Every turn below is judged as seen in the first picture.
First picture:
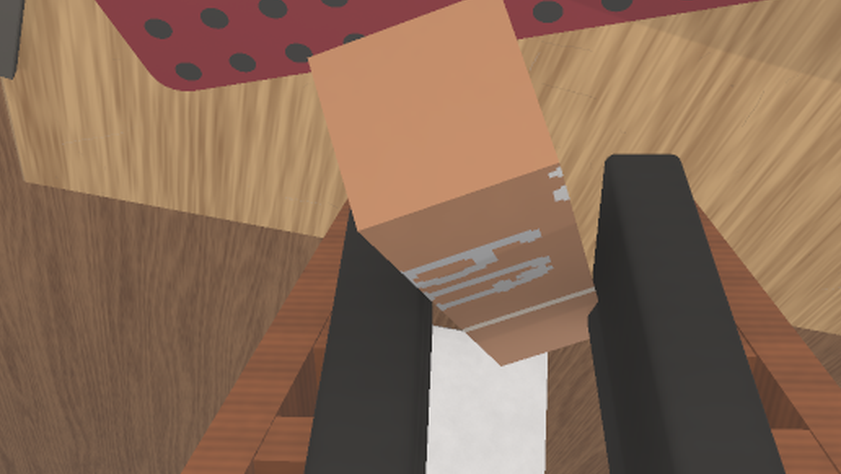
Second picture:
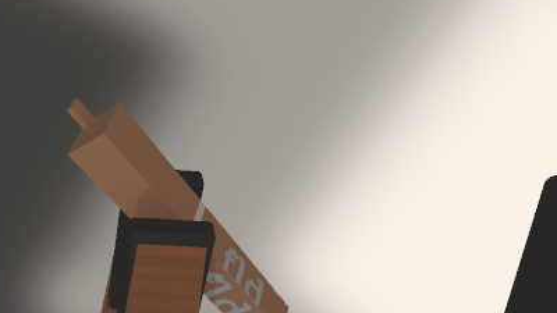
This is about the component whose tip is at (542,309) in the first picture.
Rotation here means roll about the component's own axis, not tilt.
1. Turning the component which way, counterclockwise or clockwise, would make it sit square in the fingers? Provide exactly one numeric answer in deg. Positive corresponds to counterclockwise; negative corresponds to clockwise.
-18
